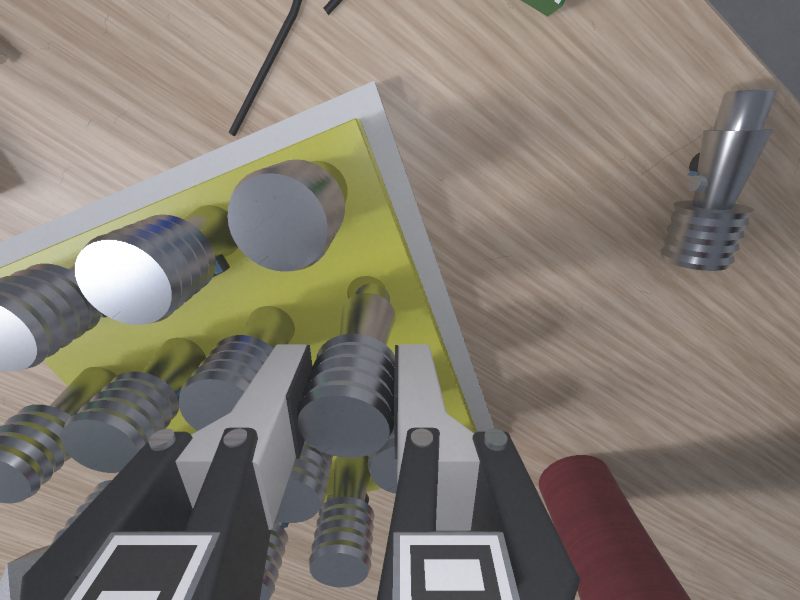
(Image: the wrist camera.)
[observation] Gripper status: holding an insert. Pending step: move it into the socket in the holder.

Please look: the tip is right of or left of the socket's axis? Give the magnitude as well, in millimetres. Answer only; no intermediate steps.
right, 2.7 mm
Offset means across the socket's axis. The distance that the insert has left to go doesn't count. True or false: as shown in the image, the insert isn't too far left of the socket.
True
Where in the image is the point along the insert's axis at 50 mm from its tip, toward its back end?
[353, 383]
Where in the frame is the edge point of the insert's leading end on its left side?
[355, 295]
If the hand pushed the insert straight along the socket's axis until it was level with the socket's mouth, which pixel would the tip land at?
[373, 294]
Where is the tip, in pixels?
[372, 298]
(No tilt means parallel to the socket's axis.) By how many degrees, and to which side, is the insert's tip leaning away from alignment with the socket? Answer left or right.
2 degrees, right
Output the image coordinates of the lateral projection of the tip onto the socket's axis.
[366, 298]
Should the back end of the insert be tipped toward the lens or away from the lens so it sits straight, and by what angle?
Toward the lens, 7°
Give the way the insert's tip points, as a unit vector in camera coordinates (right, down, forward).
[0.05, -0.52, 0.85]
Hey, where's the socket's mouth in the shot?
[366, 294]
